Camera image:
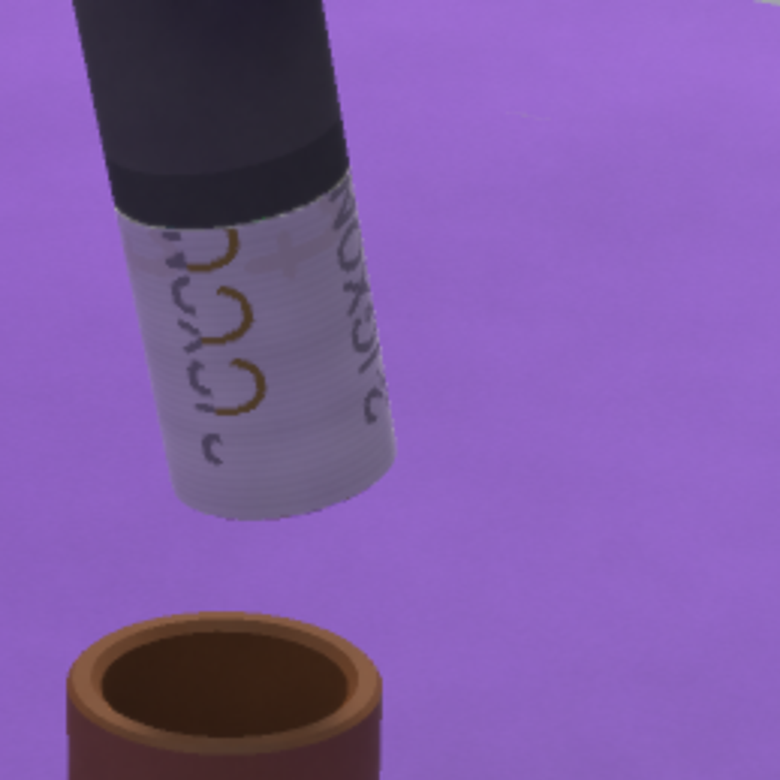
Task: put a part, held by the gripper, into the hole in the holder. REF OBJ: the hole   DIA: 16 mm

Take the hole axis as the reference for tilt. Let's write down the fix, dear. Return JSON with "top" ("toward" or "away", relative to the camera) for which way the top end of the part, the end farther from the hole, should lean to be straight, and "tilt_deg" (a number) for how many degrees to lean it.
{"top": "away", "tilt_deg": 3}
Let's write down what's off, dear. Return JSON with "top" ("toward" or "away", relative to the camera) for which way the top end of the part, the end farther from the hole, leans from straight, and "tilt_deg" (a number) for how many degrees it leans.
{"top": "toward", "tilt_deg": 3}
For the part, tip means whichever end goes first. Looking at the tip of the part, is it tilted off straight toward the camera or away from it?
Away
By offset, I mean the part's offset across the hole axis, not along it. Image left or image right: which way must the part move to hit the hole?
Image left
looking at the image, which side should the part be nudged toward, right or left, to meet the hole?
left
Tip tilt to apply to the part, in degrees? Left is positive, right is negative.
+10°
